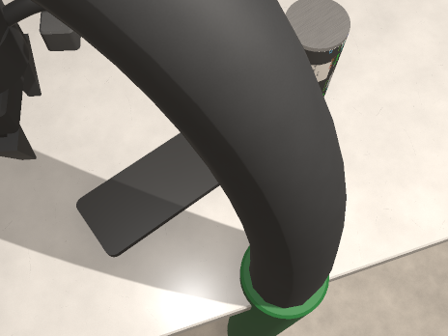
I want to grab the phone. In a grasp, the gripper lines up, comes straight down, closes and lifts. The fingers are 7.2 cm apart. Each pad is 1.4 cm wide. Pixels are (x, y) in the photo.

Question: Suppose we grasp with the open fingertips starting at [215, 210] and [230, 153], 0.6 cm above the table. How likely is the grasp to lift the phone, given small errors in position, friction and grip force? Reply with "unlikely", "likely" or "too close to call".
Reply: unlikely
